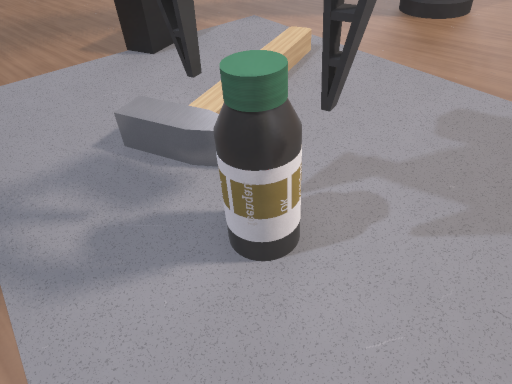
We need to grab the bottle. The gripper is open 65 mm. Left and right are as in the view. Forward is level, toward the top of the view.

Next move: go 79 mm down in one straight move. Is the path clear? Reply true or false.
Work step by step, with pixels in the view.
Path of the gripper's tip: (255, 89) to (263, 221)
Height above the table: 89 mm to 10 mm
After 73 mm, the body of the gripper hits the bottle at (287, 64).
Answer: false
